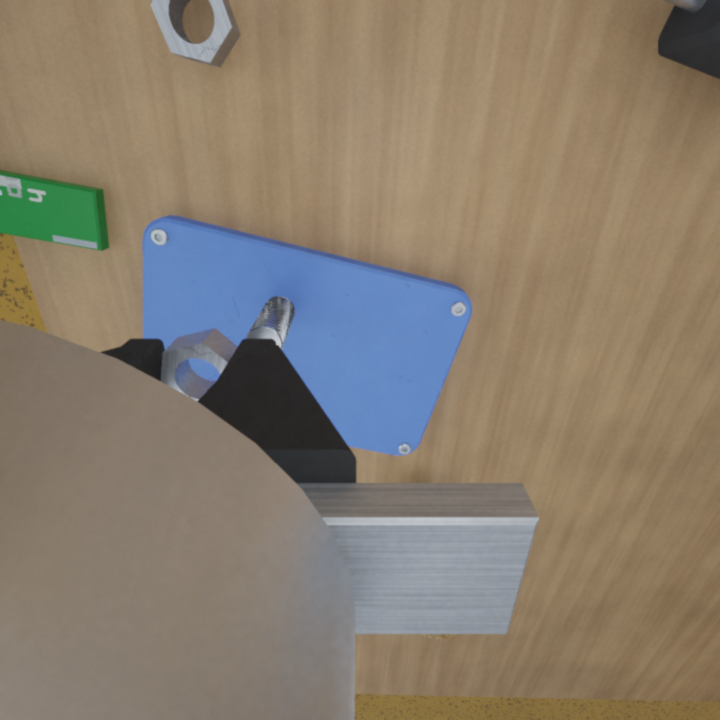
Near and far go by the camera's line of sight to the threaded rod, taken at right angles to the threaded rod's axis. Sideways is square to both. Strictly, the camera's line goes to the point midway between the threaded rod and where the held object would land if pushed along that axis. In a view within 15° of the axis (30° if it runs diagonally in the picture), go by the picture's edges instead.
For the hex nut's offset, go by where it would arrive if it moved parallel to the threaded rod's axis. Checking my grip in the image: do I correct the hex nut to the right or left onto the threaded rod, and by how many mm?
Right, 9.0 mm
